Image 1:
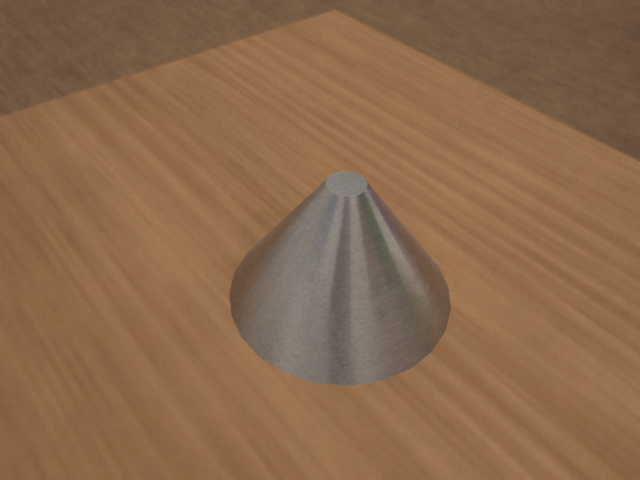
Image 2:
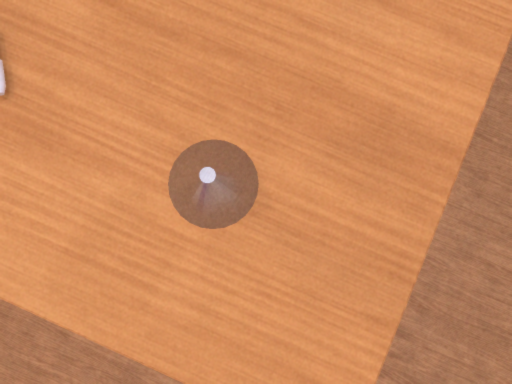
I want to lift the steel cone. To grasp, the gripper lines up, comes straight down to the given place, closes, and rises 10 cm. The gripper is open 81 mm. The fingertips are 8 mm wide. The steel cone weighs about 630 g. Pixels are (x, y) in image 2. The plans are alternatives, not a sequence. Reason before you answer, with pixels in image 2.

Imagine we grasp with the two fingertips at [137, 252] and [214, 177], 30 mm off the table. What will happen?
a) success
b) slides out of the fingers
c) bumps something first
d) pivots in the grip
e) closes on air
Way in: a finger hits the steel cone at [215, 176].
Answer: c

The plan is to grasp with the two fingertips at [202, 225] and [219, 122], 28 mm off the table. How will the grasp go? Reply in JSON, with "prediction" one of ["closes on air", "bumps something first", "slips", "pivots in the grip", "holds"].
Way in: clear.
The fingers overlap it by 18 mm from their tips.
They meet a corner or a slope.
That's too steep for friction to hold.
Answer: {"prediction": "slips"}
